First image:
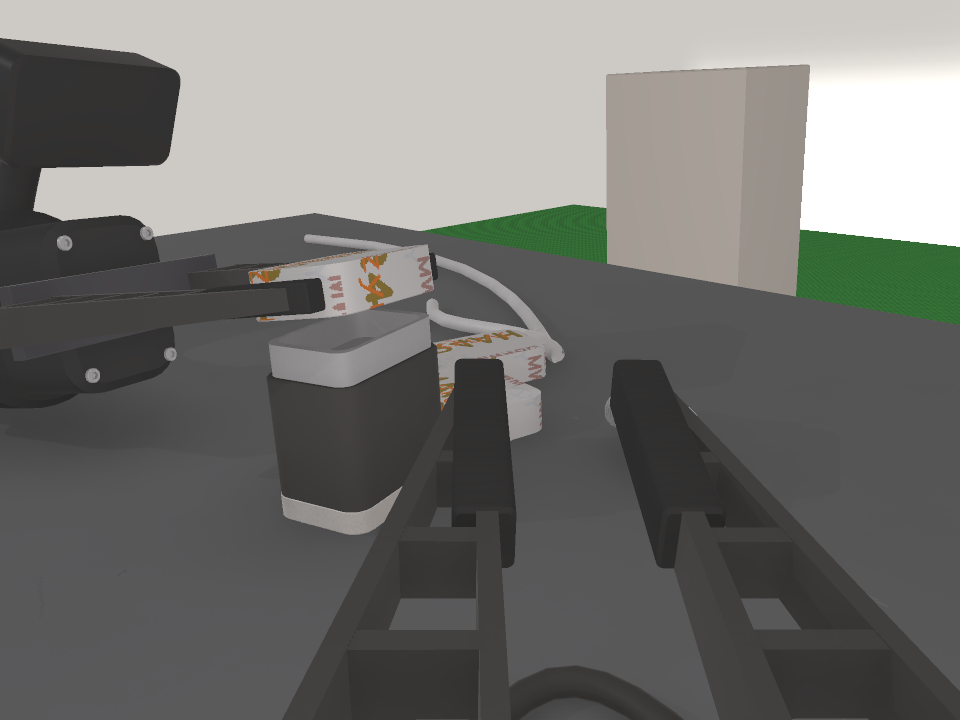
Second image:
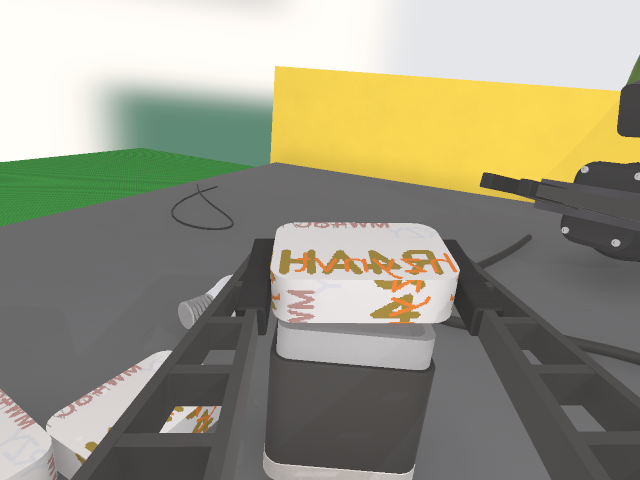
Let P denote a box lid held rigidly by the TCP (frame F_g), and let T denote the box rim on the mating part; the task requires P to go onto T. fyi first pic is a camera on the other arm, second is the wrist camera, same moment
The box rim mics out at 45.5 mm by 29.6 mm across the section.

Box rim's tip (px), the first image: (351, 328)
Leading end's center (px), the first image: (349, 304)
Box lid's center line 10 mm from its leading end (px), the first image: (344, 271)
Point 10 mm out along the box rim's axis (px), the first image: (348, 295)
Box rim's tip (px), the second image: (354, 309)
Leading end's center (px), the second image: (357, 287)
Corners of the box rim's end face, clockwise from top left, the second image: (286, 282), (417, 293), (439, 342), (276, 327)
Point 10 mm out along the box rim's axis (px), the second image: (358, 279)
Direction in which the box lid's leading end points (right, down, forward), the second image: [-0.02, 0.89, 0.45]
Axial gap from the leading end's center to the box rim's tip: 7.3 mm
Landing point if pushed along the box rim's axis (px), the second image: (355, 309)
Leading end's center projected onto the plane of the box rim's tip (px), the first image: (351, 328)
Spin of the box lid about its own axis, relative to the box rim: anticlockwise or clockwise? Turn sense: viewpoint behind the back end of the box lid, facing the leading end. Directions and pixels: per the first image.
Anticlockwise
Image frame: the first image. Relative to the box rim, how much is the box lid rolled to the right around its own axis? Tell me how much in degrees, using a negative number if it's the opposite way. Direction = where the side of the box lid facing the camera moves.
2
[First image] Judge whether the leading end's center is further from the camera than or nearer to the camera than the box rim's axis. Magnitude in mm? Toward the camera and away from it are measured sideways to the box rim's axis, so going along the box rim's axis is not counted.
0.1 mm nearer
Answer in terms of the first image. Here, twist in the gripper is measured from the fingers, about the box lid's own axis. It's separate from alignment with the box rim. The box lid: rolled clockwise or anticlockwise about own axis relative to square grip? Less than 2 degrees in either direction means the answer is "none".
none
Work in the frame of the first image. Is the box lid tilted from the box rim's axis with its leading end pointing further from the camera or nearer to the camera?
Nearer
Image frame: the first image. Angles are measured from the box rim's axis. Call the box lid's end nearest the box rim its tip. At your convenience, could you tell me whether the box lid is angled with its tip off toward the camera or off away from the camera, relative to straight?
Toward
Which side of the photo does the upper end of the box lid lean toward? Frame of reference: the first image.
The left.
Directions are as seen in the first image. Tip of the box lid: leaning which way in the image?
Right
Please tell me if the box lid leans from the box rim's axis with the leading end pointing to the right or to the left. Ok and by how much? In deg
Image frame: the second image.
3 degrees right
